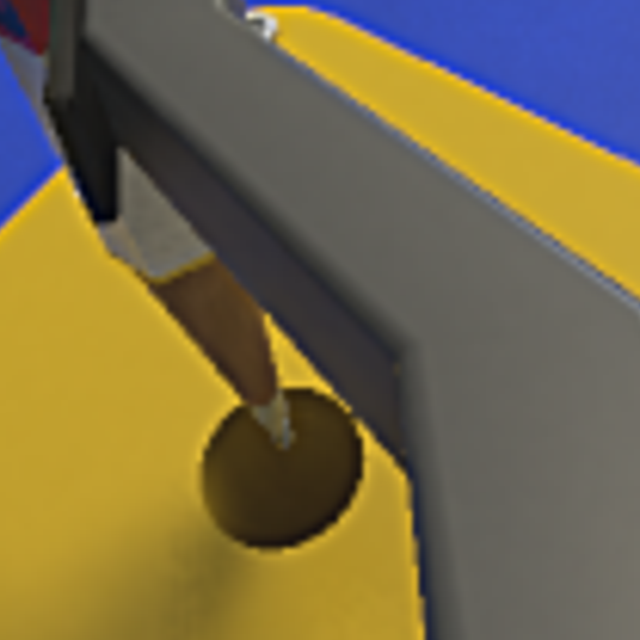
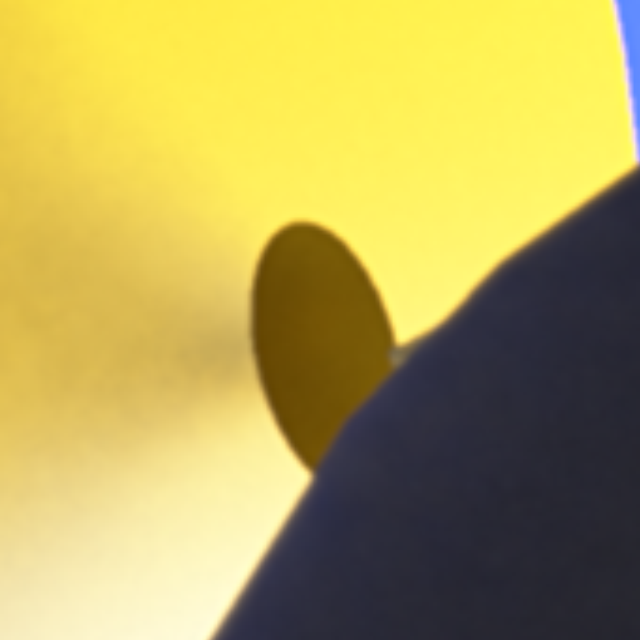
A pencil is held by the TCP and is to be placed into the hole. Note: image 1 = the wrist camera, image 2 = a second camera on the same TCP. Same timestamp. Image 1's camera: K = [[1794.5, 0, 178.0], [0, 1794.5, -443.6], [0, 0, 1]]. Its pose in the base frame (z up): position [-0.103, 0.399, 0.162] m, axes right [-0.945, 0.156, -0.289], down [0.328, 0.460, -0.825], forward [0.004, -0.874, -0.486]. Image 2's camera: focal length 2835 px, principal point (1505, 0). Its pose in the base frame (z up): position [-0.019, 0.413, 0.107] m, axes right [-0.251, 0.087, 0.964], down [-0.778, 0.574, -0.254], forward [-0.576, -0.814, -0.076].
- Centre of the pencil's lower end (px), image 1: (285, 439)
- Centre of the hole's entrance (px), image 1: (281, 465)
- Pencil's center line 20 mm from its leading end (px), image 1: (187, 241)
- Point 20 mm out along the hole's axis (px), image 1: (200, 286)
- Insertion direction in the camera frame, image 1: [0.29, 0.83, 0.49]
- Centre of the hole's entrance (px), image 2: (330, 357)
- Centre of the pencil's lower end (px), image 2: (396, 359)
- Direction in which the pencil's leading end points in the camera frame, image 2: [-0.94, 0.34, 0.03]
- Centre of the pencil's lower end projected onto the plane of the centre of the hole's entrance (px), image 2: (342, 373)
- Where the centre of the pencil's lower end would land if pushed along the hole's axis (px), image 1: (294, 460)
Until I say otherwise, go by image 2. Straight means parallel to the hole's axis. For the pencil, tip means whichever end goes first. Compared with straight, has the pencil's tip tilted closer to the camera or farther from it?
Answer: Closer to the camera.
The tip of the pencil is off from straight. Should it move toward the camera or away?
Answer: away
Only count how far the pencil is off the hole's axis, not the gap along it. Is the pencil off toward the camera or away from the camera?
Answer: away from the camera
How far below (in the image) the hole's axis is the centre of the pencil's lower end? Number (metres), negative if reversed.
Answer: 0.001
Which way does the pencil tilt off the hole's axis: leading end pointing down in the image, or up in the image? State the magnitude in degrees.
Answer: Down, 5°
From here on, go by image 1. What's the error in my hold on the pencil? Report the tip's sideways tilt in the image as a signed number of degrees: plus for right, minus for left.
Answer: 2°
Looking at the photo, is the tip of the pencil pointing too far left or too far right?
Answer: It's pointing too far right.
